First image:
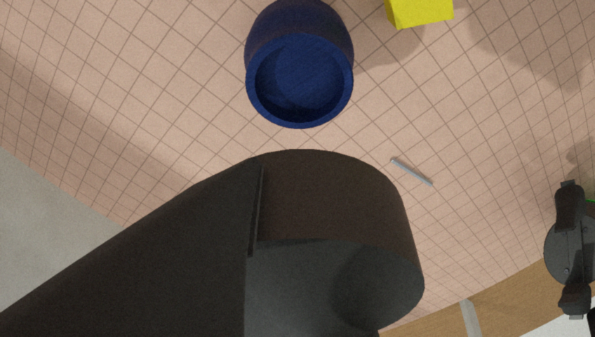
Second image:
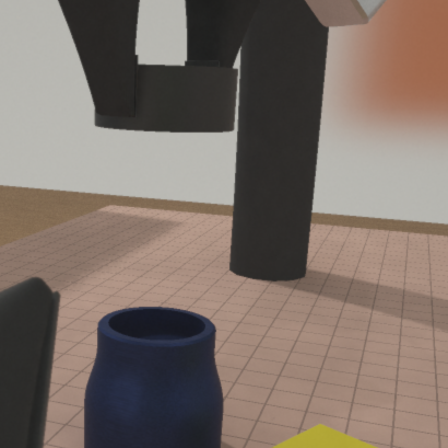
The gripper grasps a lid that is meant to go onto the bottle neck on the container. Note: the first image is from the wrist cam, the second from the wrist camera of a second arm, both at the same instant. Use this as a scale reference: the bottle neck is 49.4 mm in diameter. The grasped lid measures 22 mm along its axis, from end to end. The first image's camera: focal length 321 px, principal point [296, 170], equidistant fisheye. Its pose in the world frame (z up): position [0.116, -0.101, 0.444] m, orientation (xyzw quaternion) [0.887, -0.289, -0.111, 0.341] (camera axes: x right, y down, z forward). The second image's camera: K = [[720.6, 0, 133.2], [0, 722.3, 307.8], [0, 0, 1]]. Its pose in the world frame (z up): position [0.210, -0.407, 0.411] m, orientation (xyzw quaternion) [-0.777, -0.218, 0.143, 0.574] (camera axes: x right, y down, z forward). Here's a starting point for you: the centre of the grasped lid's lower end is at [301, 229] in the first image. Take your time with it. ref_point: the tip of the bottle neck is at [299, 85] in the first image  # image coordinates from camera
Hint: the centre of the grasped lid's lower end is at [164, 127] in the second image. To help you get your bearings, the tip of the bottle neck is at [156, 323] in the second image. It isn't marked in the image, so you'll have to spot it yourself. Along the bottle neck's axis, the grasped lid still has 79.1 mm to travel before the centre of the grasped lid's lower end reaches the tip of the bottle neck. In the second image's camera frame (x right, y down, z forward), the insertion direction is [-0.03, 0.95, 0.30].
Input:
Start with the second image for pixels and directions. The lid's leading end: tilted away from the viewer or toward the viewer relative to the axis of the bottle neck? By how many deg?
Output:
0 degrees
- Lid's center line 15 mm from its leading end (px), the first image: [302, 280]
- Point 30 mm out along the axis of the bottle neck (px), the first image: [300, 122]
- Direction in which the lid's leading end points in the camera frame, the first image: [0.00, -0.67, 0.75]
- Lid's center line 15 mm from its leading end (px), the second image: [165, 86]
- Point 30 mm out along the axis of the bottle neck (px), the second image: [159, 253]
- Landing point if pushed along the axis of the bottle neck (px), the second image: [156, 323]
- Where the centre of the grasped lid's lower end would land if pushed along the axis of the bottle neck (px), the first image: [299, 86]
